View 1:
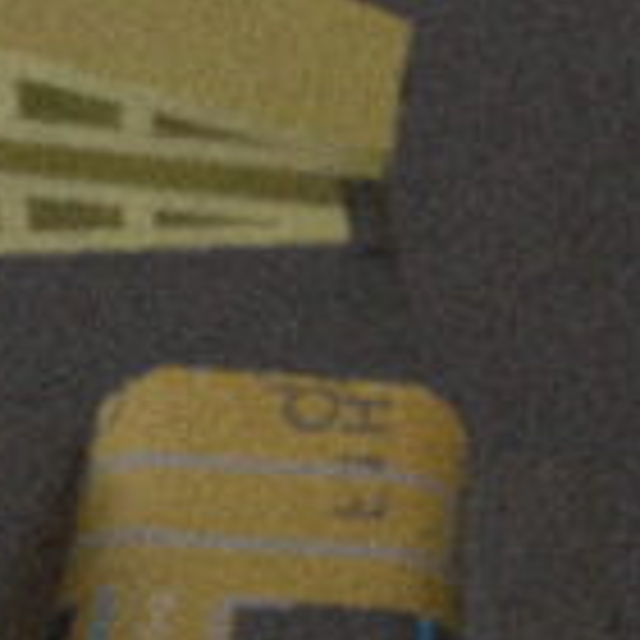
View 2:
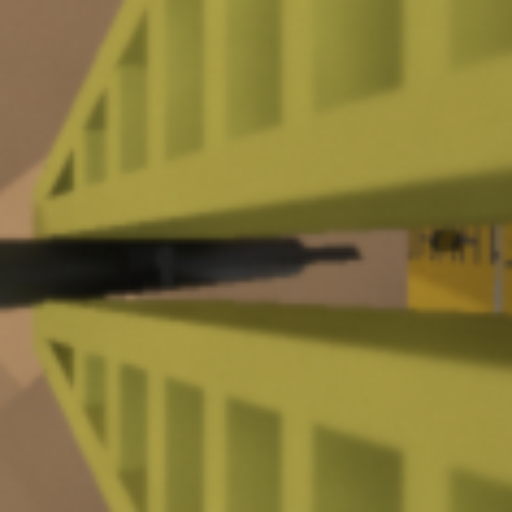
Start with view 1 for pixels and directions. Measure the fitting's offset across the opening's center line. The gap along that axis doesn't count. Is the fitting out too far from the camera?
Yes
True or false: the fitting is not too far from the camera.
False
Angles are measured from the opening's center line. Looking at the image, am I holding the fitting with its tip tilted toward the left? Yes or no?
No
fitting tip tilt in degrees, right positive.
10.2
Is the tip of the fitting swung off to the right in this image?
Yes.
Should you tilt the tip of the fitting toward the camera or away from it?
away
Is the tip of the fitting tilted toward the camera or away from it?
toward
